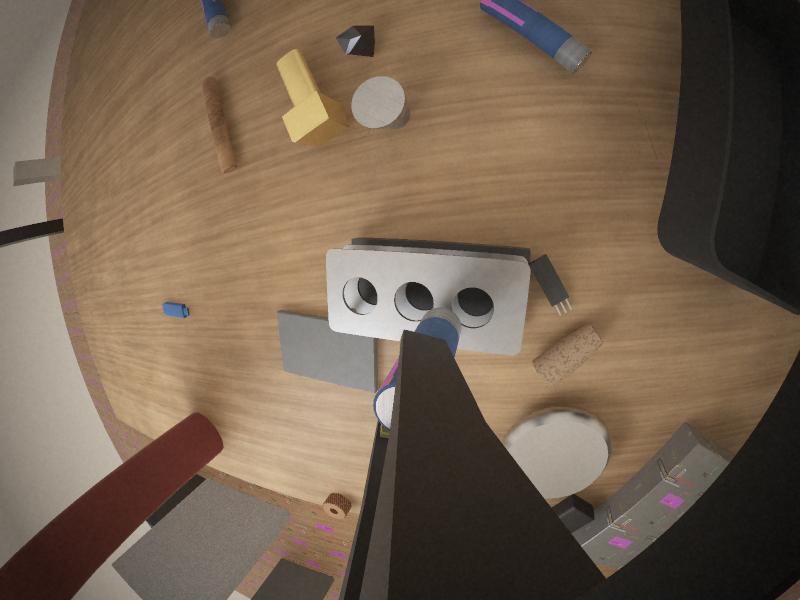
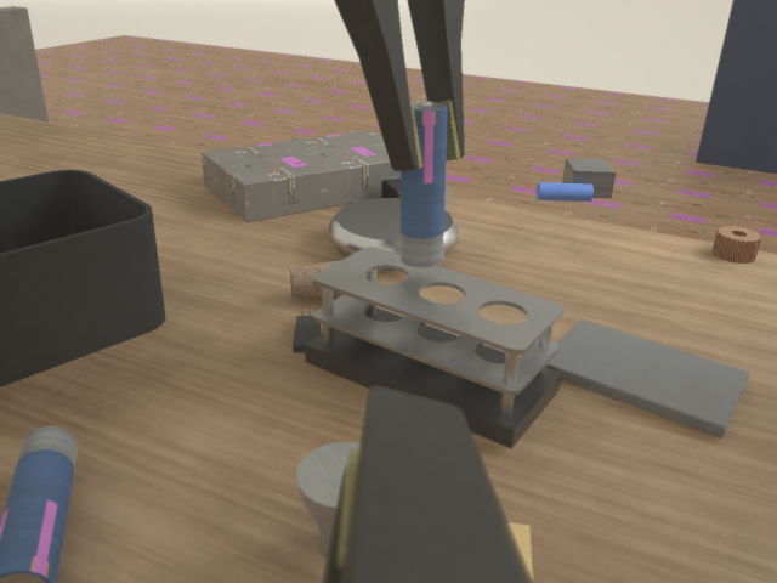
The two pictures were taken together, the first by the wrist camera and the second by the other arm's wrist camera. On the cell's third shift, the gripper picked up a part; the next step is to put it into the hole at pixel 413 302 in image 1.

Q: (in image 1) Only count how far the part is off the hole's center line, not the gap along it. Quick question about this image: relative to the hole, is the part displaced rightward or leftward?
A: It's displaced rightward.
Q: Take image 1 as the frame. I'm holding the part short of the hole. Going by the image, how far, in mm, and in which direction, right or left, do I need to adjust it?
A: 15.0 mm, left
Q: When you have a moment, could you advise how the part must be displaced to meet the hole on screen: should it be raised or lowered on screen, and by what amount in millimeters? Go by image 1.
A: Raised, 8.1 mm
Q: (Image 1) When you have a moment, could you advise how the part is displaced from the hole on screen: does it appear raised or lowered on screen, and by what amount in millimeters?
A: Lowered, 8.1 mm
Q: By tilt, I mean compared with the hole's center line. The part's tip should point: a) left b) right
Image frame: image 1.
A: b
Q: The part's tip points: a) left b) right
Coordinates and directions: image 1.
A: a
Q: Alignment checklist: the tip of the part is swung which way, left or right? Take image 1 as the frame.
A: left
